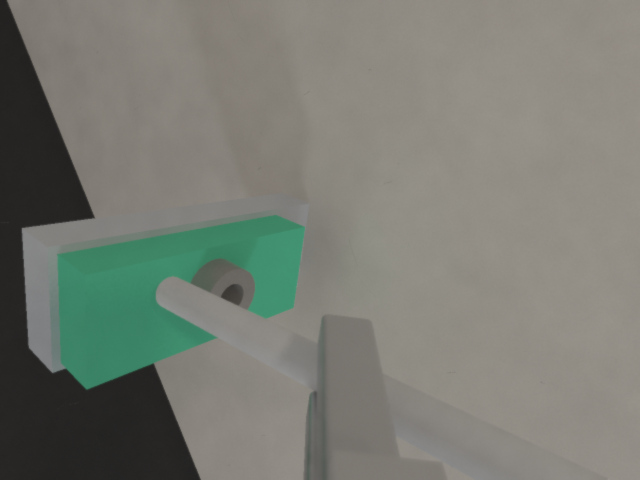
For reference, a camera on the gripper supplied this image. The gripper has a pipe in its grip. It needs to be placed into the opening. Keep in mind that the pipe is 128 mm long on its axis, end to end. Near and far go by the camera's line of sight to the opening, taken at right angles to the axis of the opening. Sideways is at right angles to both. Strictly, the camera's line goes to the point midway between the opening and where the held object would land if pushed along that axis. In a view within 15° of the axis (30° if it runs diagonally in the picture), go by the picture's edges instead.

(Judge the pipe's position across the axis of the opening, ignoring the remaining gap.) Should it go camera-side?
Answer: No.
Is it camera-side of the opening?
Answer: Yes.
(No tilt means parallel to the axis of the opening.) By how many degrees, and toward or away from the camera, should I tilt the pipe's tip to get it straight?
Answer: 6 degrees, toward the camera.
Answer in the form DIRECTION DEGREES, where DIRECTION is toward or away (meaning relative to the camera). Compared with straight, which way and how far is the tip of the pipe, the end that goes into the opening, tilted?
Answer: away 6
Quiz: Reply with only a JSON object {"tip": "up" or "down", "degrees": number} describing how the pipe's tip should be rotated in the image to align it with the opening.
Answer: {"tip": "up", "degrees": 4}
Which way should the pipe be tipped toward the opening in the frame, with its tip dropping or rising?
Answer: rising
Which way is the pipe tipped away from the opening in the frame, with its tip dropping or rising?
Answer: dropping
